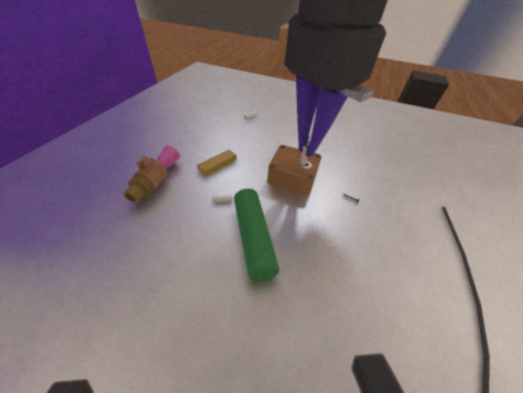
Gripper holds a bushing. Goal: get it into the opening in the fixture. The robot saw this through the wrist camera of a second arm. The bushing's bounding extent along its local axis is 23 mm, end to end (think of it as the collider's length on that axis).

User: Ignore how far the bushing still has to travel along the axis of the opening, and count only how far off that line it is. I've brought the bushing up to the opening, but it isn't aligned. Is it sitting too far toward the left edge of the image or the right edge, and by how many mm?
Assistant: The left edge, 4.2 mm

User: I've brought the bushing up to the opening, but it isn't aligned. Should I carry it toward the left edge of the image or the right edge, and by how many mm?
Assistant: The right edge, 4.2 mm

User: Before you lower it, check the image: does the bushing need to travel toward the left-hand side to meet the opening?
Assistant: No
